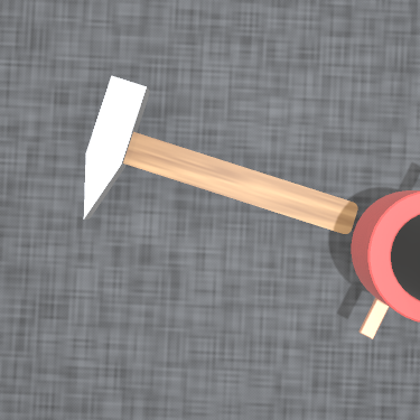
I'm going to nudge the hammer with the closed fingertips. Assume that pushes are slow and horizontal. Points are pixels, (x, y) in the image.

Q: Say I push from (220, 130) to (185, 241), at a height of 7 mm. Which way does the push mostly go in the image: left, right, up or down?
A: down

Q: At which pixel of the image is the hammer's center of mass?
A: (126, 142)

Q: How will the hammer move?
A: It slides, and turns clockwise by about 50° (seen from above).
